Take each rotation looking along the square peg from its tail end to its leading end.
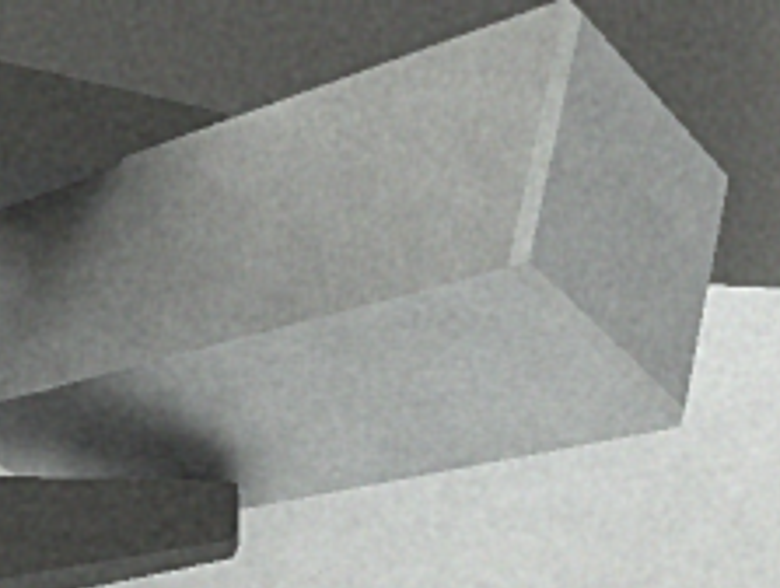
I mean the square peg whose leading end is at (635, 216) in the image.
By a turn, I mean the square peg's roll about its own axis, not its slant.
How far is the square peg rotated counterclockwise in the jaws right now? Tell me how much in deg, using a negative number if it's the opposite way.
19
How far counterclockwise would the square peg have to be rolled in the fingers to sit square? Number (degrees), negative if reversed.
-19
